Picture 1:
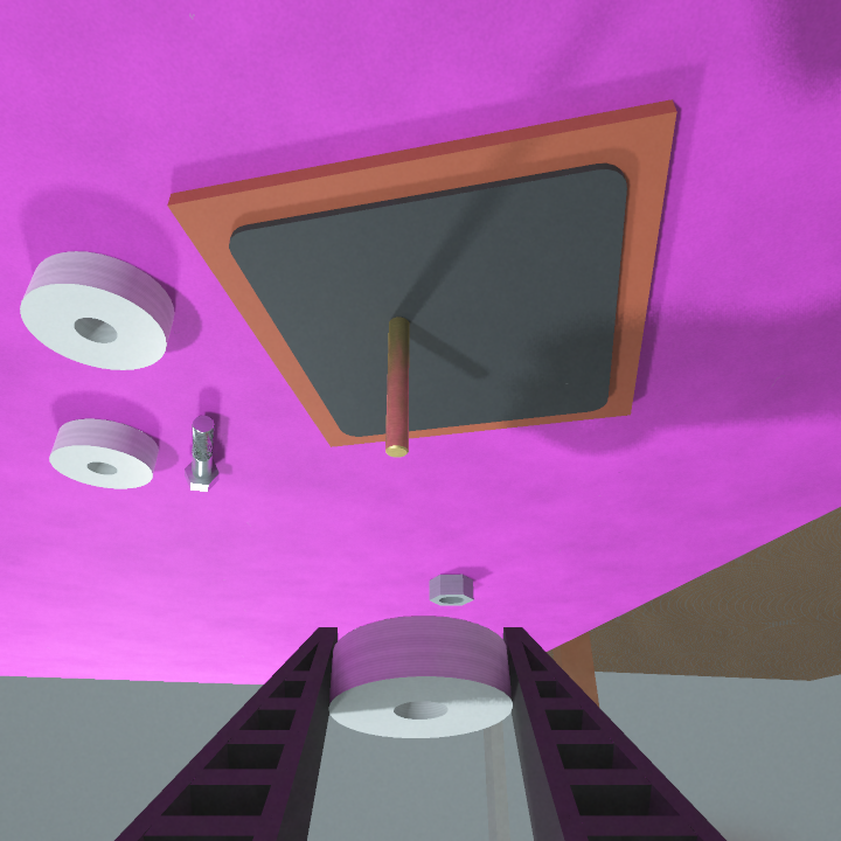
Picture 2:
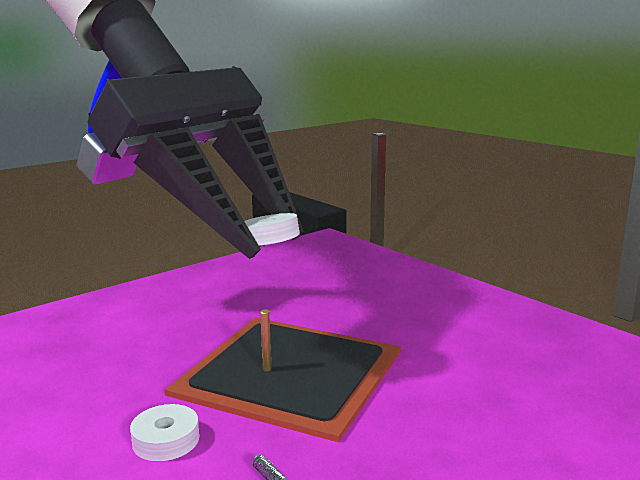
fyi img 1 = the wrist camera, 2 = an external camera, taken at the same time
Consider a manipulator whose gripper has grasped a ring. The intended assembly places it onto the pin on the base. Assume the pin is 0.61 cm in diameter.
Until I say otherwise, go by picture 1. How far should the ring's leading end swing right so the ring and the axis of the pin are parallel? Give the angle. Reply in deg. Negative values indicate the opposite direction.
1
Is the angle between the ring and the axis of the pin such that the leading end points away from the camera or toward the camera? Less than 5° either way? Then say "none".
Away
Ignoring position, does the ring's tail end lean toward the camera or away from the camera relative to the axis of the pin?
Toward
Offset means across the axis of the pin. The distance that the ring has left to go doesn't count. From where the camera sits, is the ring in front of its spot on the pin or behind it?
behind
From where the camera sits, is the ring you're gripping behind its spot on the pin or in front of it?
Behind
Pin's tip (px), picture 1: (396, 452)
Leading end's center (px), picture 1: (420, 653)
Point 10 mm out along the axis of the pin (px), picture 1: (396, 487)
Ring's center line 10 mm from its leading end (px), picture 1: (420, 700)
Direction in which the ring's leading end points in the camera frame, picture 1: [-0.02, -0.74, 0.68]
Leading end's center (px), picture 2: (270, 238)
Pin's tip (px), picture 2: (264, 311)
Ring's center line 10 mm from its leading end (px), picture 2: (267, 223)
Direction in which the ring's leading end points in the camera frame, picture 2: [0.16, 0.97, 0.20]
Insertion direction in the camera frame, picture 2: [0.01, 0.95, 0.32]
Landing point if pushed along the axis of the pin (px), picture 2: (272, 308)
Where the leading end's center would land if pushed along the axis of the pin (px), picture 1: (419, 456)
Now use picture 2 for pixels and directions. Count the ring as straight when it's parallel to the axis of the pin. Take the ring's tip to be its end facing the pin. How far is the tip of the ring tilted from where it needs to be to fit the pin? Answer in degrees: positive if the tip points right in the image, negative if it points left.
+8°
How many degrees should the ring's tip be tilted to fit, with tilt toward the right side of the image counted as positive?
-8°
